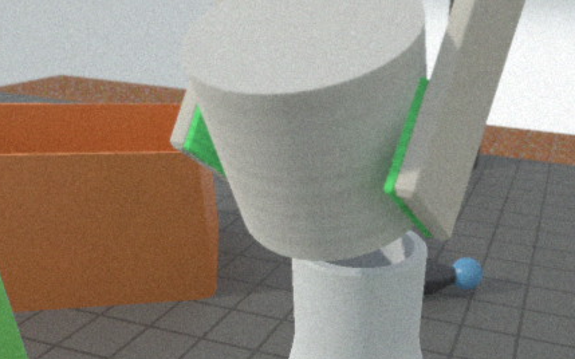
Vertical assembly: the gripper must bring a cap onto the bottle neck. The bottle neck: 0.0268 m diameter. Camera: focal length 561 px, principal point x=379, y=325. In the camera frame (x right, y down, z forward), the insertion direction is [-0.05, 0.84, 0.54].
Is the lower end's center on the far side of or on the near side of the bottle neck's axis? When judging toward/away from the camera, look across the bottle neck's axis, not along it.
near side
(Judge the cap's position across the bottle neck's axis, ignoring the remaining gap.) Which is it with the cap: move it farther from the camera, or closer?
Move it farther from the camera, 9.8 mm.
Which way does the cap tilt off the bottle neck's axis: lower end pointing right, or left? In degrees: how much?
right, 9°
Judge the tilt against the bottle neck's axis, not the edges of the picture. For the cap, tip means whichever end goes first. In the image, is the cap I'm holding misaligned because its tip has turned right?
Yes
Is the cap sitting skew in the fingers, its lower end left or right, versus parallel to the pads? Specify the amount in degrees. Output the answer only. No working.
left, 1°
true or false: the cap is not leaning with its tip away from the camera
false
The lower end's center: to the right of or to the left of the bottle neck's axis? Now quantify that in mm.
left, 4.4 mm
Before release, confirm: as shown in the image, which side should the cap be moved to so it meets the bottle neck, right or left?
Right
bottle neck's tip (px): x=359, y=242
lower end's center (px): x=336, y=193
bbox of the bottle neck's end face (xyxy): [294, 218, 424, 272]
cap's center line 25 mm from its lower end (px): x=305, y=46
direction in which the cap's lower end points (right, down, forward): [0.11, 0.60, 0.79]
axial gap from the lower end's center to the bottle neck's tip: 13.5 mm
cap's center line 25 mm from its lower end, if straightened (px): x=337, y=27
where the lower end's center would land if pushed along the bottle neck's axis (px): x=336, y=264
